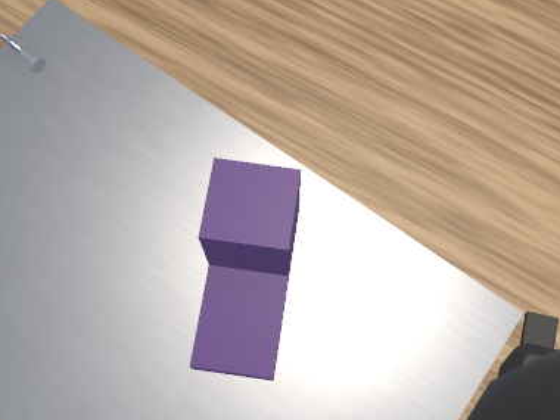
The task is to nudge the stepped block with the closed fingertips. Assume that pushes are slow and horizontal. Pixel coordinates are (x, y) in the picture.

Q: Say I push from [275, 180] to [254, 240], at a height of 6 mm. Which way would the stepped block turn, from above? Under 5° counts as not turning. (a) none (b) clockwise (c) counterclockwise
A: a
